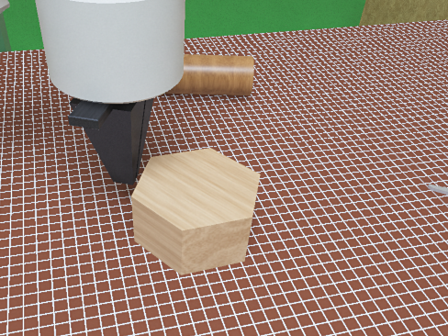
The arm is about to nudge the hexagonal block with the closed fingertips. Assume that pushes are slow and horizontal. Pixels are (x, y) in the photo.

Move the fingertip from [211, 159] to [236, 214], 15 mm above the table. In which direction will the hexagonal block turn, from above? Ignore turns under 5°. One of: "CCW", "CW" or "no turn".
CW
